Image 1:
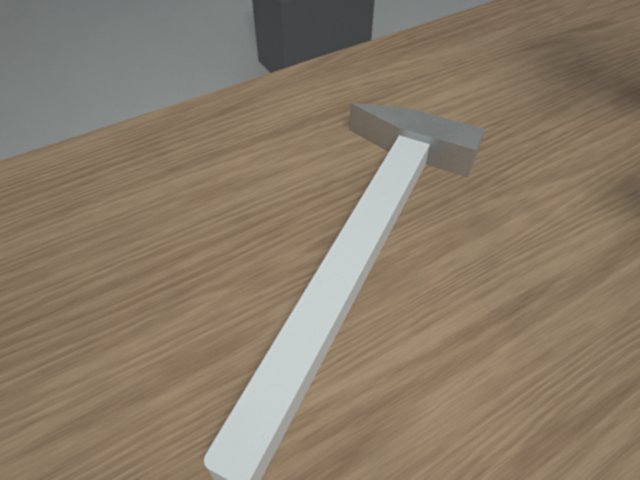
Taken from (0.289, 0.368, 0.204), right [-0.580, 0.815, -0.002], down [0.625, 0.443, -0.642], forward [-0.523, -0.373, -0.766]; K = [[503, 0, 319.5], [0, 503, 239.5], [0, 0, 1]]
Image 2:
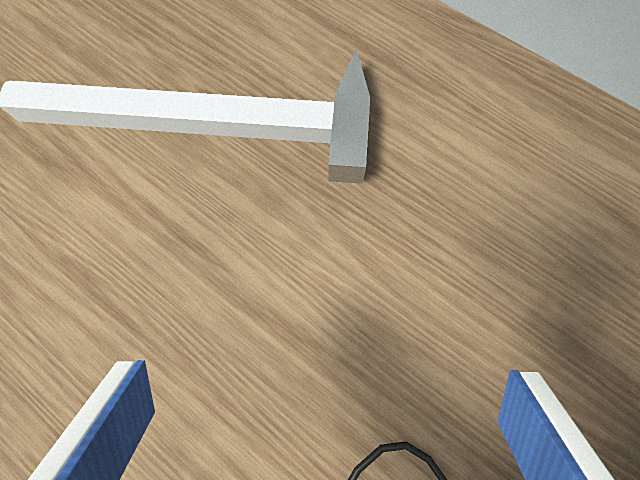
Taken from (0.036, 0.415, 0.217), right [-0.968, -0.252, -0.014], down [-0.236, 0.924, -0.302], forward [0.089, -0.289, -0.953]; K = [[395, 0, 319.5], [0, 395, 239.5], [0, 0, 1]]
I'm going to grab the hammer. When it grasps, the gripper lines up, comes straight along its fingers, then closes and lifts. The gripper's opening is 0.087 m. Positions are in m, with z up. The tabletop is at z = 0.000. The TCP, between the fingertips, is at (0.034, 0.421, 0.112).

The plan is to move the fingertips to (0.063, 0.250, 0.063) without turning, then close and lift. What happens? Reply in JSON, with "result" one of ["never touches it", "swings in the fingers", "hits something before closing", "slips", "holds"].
{"result": "never touches it"}

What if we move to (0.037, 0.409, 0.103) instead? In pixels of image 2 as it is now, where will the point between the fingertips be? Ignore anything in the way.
(325, 342)

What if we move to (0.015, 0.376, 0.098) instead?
(421, 255)

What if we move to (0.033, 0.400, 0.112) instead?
(348, 311)

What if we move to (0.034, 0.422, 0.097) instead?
(323, 393)

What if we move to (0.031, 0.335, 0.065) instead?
(382, 177)

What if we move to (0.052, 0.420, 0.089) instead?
(270, 369)
